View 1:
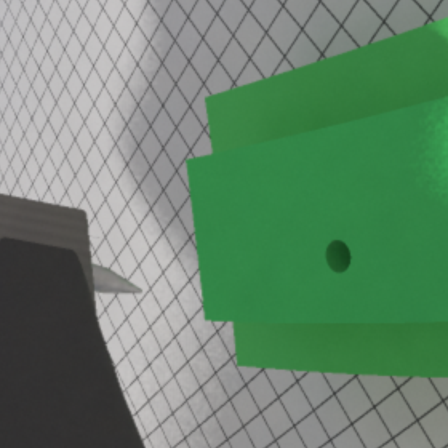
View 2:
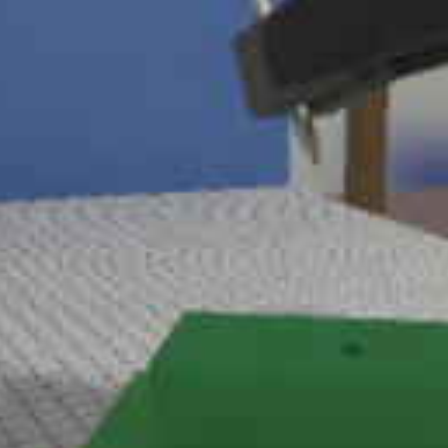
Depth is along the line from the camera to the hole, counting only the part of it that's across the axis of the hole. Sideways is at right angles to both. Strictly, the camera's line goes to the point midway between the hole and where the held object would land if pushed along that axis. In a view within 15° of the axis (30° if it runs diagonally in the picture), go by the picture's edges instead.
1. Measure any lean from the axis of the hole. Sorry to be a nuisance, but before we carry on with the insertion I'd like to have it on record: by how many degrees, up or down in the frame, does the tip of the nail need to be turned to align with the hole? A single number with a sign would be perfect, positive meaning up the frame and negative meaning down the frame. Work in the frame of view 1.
+27°

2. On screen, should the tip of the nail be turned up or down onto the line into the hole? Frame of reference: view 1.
up

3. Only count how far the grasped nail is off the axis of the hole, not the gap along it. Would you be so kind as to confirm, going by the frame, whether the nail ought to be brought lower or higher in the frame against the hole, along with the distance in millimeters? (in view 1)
Lower, 1.5 mm

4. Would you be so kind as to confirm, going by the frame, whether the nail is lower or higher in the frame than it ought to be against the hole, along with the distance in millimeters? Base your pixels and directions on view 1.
Higher, 1.5 mm

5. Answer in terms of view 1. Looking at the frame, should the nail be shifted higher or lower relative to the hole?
Lower

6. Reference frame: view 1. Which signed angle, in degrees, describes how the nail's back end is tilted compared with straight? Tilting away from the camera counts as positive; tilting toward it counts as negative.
+21°

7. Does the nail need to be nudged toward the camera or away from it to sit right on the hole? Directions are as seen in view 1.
Toward it

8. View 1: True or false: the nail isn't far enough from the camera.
False

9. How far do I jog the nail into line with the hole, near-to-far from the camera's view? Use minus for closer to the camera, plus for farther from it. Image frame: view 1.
-7.5 mm
